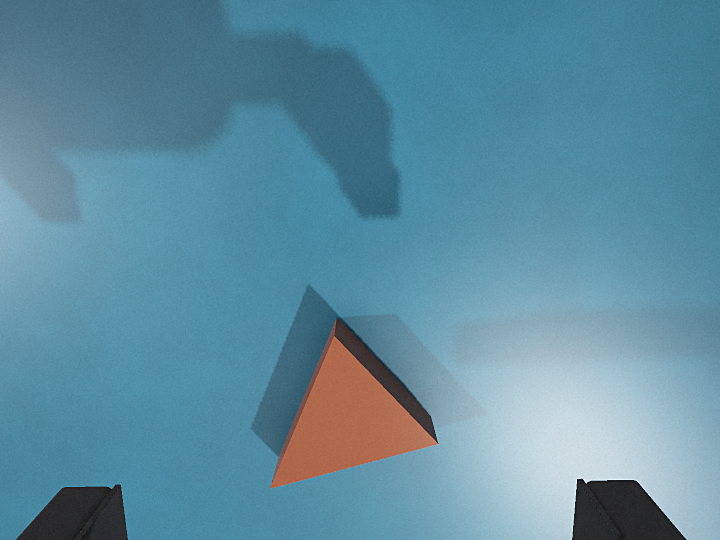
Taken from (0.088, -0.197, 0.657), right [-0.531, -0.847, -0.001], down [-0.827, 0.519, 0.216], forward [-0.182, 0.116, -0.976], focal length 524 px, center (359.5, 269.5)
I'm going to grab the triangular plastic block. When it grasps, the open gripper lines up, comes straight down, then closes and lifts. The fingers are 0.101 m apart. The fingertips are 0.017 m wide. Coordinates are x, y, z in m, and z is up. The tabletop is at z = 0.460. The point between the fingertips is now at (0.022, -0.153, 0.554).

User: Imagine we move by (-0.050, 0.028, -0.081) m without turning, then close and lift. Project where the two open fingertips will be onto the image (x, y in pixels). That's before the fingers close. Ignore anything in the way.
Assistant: (234, 505) and (487, 501)

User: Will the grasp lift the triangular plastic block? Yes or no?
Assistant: No

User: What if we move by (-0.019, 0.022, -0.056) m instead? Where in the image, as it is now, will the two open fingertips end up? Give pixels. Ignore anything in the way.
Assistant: (179, 477) and (476, 474)

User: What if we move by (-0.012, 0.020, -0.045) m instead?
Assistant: (158, 478) and (477, 474)

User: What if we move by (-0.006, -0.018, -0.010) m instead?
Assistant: (217, 472) and (634, 466)

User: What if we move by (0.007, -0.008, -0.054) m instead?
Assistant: (205, 375) and (518, 371)

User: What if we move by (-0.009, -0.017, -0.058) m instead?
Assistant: (259, 396) and (563, 392)
